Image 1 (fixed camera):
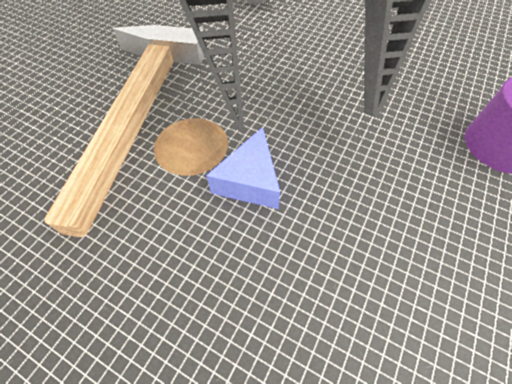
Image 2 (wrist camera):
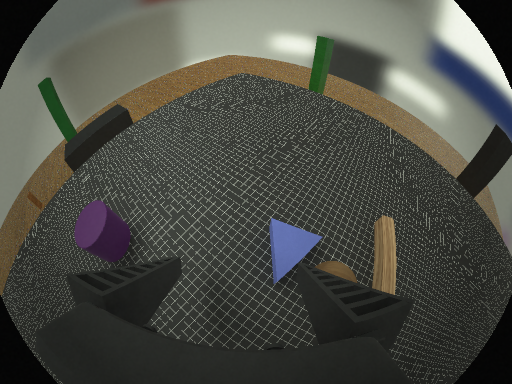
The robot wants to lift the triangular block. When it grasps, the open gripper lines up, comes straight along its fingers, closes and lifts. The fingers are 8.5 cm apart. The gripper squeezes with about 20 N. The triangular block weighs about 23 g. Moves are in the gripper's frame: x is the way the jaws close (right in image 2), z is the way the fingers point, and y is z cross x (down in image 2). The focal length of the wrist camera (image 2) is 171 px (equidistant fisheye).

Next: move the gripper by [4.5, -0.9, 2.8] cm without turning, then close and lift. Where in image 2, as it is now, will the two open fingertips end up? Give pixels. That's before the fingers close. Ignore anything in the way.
[243, 247] and [337, 246]

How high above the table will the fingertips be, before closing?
1.3 cm

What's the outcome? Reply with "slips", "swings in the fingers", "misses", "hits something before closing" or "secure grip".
secure grip
